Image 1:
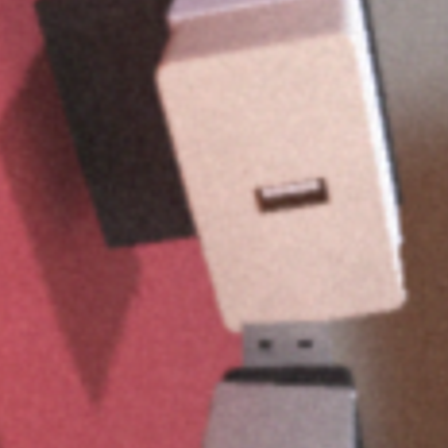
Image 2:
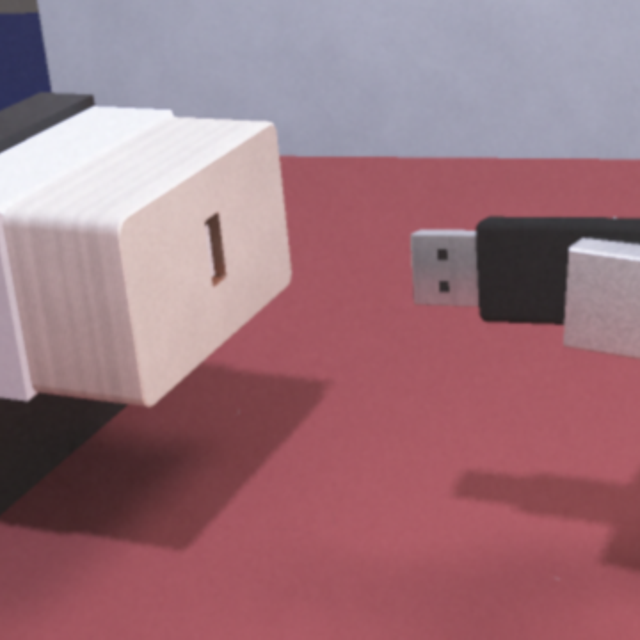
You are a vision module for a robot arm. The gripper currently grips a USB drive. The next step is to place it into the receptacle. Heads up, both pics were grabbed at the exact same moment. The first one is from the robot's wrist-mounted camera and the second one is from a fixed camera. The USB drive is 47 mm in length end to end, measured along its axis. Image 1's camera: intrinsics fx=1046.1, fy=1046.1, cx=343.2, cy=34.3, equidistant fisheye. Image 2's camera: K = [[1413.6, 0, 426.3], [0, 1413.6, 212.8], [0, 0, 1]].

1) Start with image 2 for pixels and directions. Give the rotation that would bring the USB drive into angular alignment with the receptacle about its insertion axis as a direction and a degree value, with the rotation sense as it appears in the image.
anticlockwise 11 deg
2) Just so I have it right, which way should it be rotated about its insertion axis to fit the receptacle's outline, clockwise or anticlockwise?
Anticlockwise
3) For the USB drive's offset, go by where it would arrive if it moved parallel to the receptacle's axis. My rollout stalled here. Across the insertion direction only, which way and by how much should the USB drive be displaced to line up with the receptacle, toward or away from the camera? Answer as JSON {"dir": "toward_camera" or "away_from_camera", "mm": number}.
{"dir": "toward_camera", "mm": 1.3}
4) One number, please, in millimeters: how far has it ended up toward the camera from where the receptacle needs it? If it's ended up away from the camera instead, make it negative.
-1.3 mm
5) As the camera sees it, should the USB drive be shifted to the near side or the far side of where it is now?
the near side
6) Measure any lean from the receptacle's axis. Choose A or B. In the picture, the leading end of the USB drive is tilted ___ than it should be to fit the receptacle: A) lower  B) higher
A
